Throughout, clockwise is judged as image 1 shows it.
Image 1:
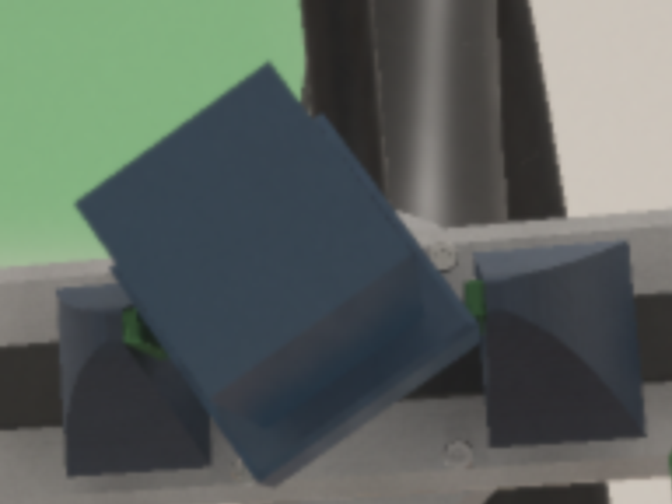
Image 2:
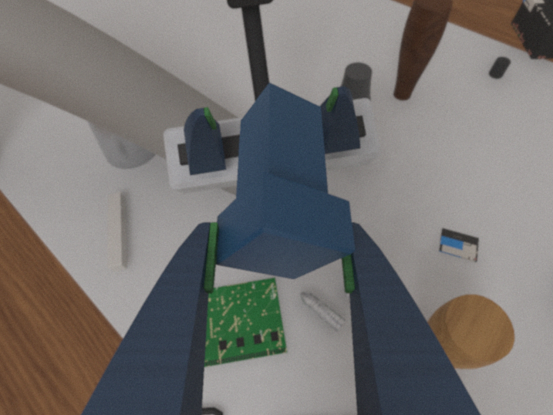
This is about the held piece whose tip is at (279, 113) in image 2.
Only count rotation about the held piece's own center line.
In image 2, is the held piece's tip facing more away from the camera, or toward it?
away
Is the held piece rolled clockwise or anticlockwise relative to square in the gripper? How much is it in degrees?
31 degrees anticlockwise
